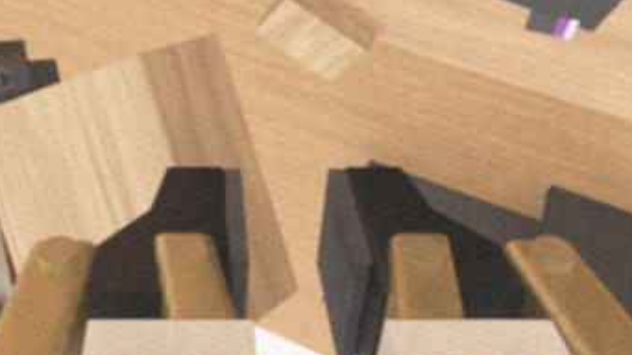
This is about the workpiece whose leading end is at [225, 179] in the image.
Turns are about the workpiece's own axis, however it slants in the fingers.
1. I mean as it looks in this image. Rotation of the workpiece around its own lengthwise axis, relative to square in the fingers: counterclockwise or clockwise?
Counterclockwise
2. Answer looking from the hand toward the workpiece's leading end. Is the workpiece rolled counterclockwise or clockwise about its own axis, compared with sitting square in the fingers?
Clockwise
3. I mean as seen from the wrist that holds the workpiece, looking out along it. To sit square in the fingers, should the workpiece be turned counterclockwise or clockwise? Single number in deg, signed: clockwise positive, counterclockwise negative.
-8
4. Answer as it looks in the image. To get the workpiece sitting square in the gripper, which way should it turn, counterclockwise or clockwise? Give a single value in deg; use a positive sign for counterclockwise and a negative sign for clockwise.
-8
